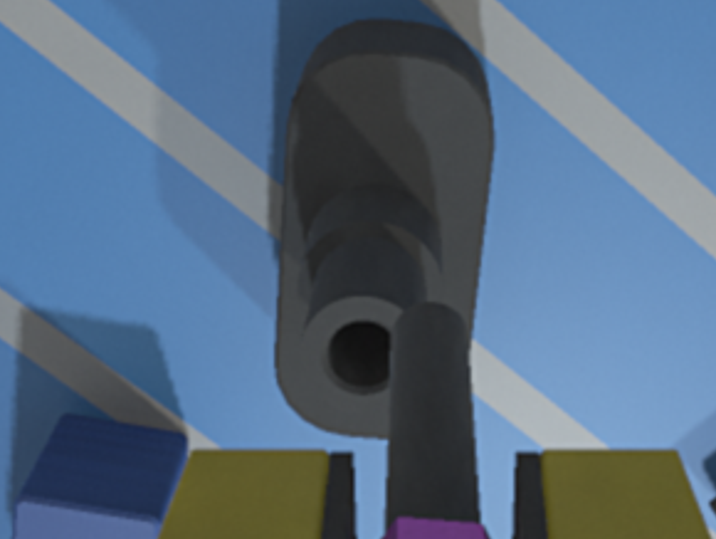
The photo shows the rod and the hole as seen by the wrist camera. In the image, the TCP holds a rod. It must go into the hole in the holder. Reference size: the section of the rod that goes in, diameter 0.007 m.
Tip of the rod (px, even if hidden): (430, 334)
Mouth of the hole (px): (363, 356)
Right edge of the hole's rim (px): (399, 358)
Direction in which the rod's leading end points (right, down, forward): [-0.01, -0.51, 0.86]
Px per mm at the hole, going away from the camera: 8.5
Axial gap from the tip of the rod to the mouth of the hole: 24.5 mm
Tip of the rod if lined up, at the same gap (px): (351, 454)
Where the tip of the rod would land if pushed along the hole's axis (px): (430, 249)
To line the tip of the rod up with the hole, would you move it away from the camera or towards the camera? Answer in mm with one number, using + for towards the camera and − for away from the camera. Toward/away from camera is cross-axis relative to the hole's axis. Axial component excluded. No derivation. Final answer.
-12.6
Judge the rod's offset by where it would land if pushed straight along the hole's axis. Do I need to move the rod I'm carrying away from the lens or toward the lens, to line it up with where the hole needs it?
I need to move it away from the lens.
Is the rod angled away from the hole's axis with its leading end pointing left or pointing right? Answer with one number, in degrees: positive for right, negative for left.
-0.7
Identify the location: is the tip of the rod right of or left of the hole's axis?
Right
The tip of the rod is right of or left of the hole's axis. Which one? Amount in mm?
6.5 mm right
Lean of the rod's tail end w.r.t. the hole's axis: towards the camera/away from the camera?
Away
